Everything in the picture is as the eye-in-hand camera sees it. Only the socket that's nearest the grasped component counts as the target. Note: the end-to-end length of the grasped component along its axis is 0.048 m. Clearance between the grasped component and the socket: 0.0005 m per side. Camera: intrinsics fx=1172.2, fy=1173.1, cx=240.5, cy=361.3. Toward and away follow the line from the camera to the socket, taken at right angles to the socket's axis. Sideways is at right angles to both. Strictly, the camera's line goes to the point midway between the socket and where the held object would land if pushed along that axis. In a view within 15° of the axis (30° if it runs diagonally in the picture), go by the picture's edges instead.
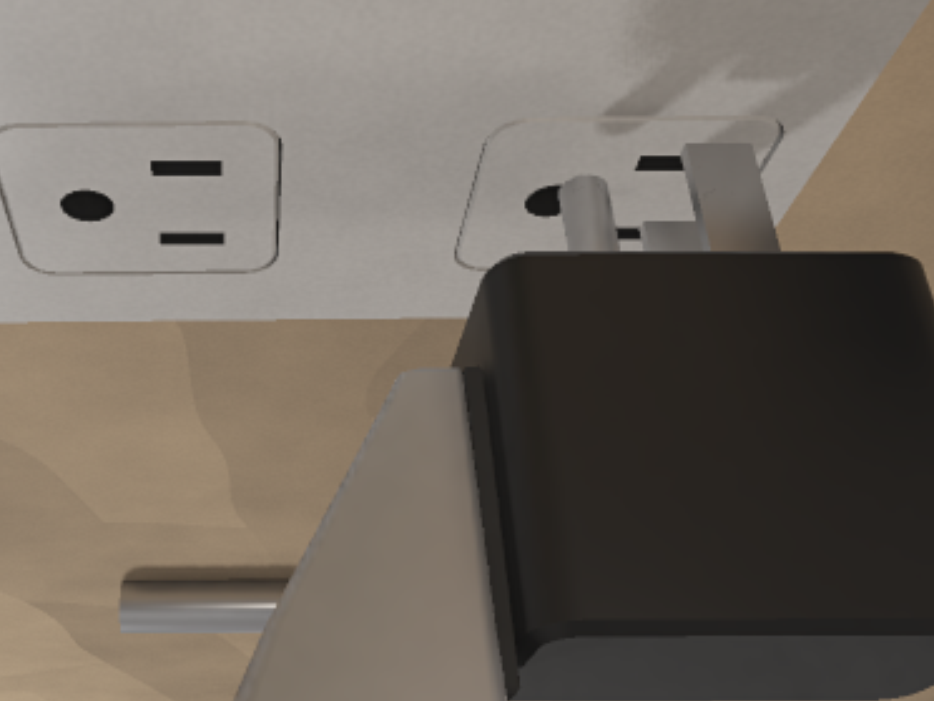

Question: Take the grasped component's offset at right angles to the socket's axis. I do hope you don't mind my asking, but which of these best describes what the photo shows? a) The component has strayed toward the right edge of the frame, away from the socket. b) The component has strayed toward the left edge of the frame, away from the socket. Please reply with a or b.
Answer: a

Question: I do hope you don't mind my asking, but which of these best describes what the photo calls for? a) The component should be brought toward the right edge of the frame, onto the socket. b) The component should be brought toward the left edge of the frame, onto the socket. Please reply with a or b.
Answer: b

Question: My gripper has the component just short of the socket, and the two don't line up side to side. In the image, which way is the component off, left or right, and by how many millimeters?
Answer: Right, 3.6 mm

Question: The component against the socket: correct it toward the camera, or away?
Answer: away

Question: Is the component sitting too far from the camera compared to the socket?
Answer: No
